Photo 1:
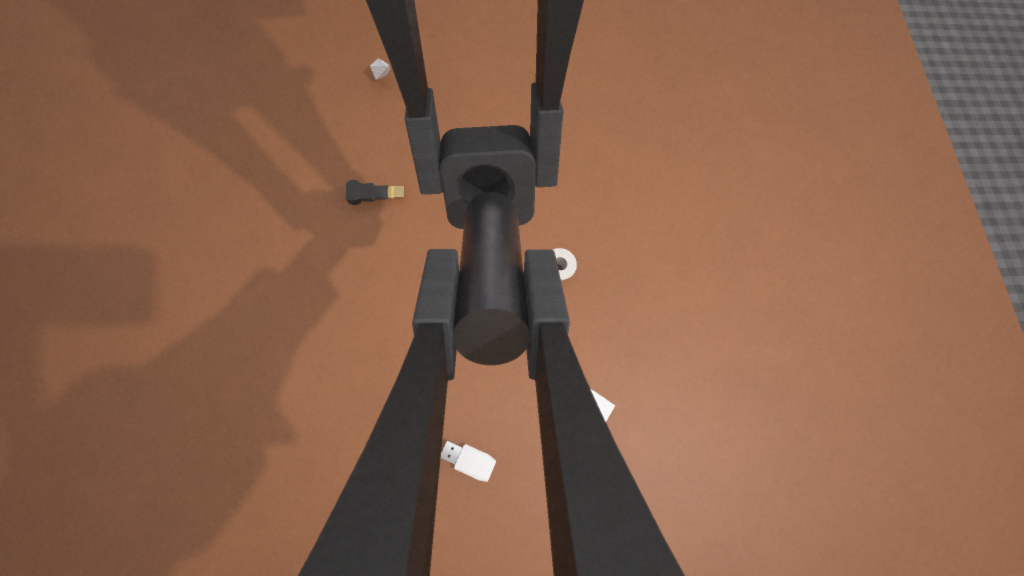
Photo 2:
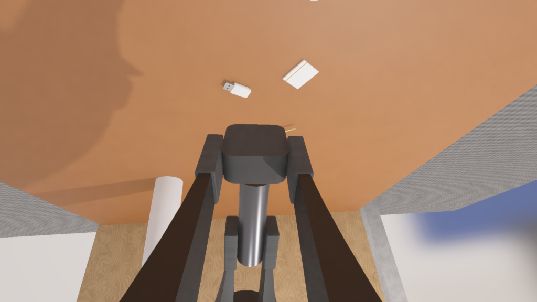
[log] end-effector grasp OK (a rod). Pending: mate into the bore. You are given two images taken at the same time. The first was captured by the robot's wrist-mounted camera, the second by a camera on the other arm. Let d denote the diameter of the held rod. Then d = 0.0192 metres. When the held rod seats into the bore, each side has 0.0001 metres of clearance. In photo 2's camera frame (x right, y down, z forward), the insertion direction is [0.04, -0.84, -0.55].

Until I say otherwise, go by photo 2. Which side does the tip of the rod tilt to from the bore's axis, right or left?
Right
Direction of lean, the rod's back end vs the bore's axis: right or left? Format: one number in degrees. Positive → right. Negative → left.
-3
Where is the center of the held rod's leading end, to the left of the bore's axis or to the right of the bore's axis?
Right
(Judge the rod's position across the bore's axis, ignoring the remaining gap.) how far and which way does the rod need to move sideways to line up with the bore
2.0 mm left
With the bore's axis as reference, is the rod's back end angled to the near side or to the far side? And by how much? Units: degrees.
11 deg to the near side
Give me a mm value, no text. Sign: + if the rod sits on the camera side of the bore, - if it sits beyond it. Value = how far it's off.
-2.7
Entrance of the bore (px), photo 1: (484, 191)
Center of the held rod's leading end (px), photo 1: (491, 216)
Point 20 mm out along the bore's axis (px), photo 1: (486, 225)
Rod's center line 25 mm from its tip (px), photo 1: (491, 253)
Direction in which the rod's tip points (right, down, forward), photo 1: [-0.04, -0.60, 0.80]
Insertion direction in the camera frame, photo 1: [-0.08, -0.74, 0.66]
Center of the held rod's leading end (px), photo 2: (254, 178)
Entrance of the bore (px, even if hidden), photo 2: (251, 166)
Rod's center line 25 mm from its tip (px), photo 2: (252, 211)
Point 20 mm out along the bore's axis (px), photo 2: (251, 191)
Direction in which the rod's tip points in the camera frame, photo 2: [0.08, -0.93, -0.37]
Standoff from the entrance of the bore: 1.17 cm
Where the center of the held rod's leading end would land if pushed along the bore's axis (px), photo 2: (255, 163)
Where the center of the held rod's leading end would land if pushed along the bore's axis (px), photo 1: (489, 197)
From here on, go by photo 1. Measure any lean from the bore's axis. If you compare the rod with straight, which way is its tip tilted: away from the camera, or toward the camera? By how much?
Away from the camera, 11 degrees
